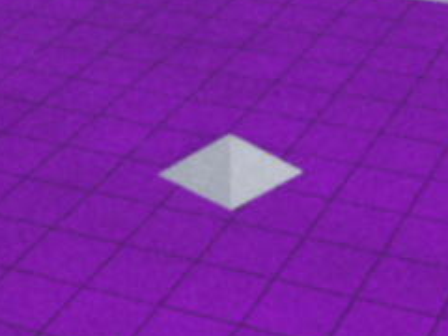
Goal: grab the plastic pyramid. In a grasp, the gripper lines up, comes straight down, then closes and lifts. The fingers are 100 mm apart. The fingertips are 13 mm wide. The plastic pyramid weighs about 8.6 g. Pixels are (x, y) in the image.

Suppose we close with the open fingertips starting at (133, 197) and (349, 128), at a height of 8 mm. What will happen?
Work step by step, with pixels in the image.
Way in: clear.
The fingers overlap it by 8 mm from their tips.
They meet a corner or a slope.
That's too steep for friction to hold.
Answer: It slips out of the fingers as they lift.
